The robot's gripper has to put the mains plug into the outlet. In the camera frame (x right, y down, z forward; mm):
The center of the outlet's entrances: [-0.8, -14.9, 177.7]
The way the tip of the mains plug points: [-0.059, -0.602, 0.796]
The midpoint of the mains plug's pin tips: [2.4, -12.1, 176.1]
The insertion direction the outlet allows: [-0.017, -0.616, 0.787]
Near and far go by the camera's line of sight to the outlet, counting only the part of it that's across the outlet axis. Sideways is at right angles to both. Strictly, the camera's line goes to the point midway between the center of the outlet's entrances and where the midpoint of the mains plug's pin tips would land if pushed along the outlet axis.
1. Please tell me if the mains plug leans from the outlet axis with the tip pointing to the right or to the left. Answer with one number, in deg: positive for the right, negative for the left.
-2
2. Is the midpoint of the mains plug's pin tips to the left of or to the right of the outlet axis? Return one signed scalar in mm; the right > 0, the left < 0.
+3
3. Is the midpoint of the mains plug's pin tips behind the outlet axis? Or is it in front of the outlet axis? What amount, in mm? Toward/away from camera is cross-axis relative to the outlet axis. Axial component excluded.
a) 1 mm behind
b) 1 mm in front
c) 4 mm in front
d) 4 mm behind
a
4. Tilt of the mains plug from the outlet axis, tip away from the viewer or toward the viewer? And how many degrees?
away, 1°
